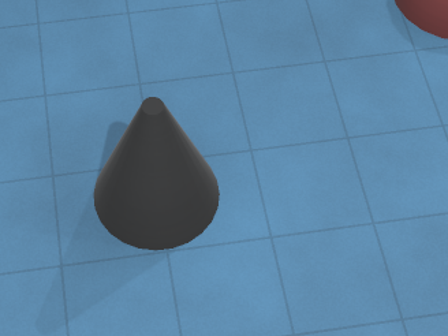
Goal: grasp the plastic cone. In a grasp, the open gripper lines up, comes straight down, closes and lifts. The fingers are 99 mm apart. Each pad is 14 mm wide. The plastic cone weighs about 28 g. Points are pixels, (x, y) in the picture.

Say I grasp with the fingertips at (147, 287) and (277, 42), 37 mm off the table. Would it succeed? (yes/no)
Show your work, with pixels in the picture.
Way in: clear.
Between the pads: nothing. They close 6 mm to the side of it.
Answer: no
